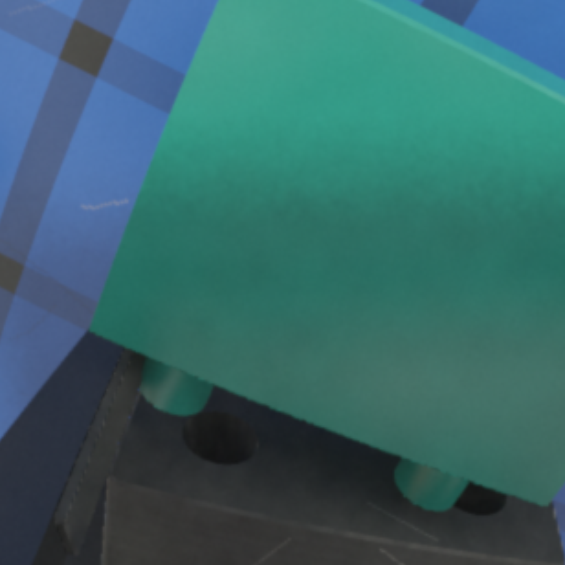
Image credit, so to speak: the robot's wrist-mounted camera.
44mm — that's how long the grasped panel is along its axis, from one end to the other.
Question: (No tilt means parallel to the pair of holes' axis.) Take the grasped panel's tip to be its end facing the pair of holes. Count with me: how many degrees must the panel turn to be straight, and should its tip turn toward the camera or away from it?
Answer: 6 degrees, away from the camera.
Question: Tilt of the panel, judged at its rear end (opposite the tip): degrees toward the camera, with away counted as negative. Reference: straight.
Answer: -6°
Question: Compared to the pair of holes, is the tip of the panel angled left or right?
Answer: Left.
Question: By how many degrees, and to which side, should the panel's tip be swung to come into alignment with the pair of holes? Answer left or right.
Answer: 10 degrees, right
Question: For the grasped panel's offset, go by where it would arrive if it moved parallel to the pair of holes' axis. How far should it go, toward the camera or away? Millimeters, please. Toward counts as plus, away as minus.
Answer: -3.5 mm
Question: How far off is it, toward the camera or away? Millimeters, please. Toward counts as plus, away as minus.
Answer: +3.5 mm
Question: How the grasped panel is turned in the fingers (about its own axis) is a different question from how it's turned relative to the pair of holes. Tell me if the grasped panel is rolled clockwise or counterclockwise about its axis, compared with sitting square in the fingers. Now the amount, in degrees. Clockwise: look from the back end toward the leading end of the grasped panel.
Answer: 2° counterclockwise
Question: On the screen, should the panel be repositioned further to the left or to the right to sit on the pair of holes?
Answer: It should be repositioned further to the right.
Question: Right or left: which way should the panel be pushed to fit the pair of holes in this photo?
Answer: It should be pushed to the right.
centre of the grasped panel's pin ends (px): [299, 445]
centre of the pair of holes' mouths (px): [348, 465]
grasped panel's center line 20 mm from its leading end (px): [385, 290]
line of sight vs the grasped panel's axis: 54°
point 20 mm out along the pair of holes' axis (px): [399, 317]
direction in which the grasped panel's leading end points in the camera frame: [-0.45, 0.83, 0.33]
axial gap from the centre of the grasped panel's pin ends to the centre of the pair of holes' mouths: 3.7 mm
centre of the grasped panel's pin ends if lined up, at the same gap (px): [357, 441]
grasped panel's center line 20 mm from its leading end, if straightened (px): [346, 284]
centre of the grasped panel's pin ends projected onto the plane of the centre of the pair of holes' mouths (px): [292, 470]
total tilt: 12°
